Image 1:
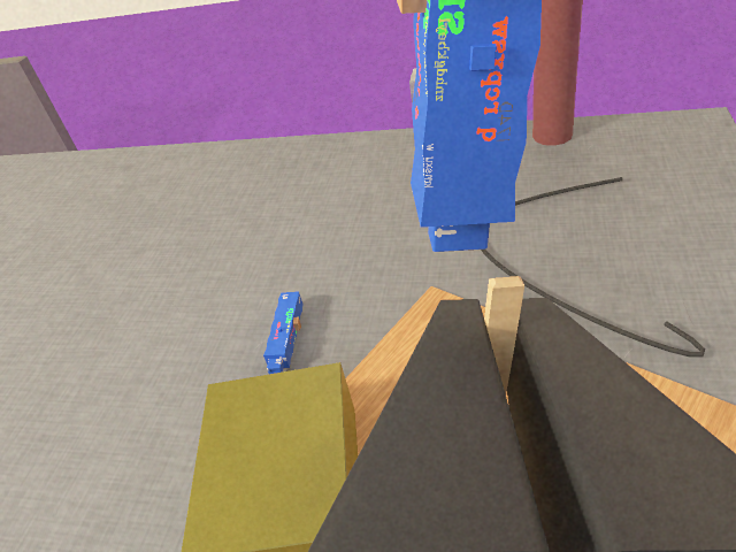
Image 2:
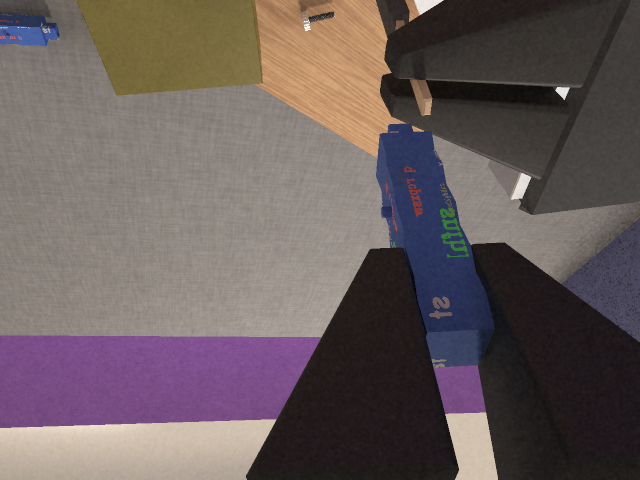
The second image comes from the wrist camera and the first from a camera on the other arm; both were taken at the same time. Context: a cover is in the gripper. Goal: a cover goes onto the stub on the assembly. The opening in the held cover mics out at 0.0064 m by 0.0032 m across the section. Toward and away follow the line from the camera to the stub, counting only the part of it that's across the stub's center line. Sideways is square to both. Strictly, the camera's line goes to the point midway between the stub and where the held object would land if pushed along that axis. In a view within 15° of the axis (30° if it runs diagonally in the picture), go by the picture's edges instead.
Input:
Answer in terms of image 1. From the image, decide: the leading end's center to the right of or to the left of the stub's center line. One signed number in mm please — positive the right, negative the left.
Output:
-10.0
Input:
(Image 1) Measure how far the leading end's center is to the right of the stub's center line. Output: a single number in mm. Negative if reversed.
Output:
-10.0
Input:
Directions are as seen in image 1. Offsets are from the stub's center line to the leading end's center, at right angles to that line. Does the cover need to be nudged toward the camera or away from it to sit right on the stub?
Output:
Toward it
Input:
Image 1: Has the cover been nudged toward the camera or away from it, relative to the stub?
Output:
Away from it
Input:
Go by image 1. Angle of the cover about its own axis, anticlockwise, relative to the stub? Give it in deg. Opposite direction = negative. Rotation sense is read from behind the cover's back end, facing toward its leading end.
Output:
-2
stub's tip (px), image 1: (507, 279)
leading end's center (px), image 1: (456, 240)
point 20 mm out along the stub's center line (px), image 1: (520, 184)
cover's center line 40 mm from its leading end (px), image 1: (473, 24)
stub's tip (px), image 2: (427, 108)
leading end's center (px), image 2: (398, 136)
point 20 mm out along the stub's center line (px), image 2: (441, 148)
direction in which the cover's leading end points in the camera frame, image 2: [-0.05, -0.73, 0.68]
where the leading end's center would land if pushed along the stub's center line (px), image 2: (396, 130)
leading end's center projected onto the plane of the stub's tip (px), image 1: (456, 253)
